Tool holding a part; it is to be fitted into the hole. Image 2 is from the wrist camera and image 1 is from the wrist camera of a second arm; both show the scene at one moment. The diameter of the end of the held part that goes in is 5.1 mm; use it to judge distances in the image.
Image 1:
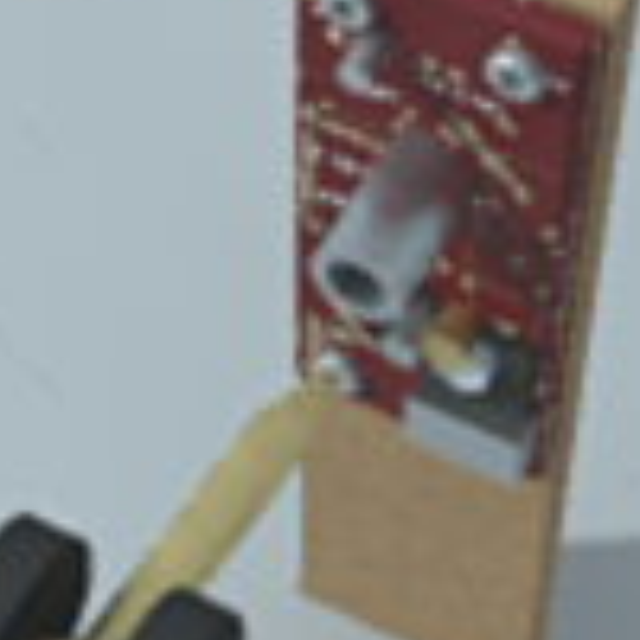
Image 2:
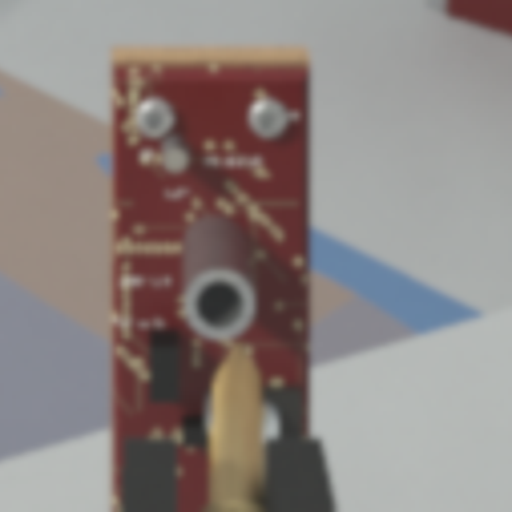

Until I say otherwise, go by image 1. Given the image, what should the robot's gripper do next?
Swing the part's rear end 4 degrees to the right, pivoting on its tip. Move the part 1.8 mm to the left. Then slide it straight in.
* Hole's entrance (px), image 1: [356, 285]
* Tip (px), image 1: [331, 369]
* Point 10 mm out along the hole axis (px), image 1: [296, 379]
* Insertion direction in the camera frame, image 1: [0.47, -0.77, 0.43]
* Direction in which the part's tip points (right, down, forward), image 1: [0.53, -0.72, 0.44]
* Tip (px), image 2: [239, 345]
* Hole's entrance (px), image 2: [219, 304]
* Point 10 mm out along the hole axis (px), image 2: [223, 355]
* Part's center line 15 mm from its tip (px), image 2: [237, 428]
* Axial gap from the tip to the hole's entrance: 7.7 mm
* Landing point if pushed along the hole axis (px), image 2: [235, 306]
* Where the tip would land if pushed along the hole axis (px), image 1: [377, 296]

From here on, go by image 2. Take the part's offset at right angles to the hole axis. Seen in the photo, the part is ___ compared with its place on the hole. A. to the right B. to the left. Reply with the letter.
A
